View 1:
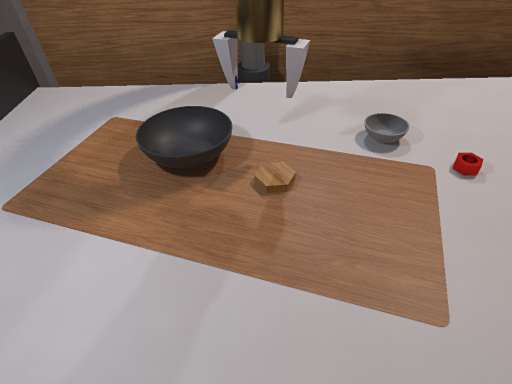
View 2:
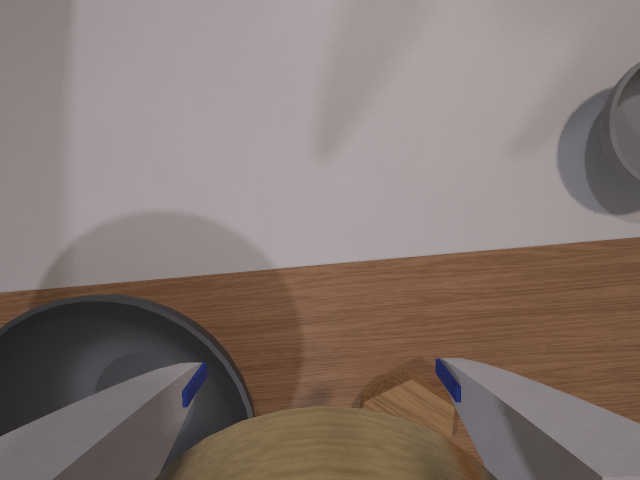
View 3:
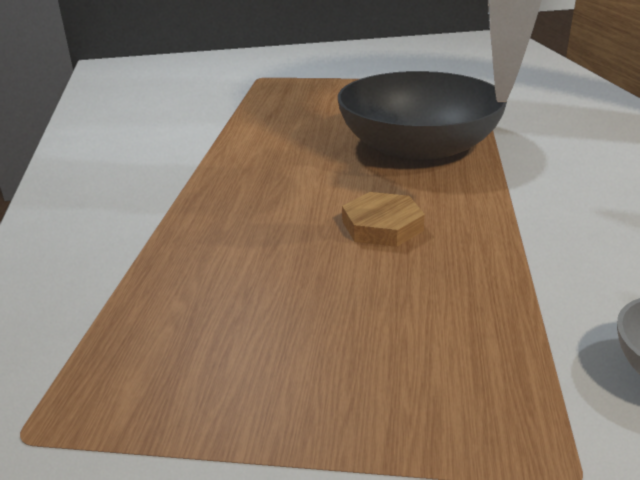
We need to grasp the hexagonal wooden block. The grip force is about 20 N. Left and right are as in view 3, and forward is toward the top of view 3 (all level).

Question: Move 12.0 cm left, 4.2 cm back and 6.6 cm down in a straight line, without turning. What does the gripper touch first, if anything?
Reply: Nothing
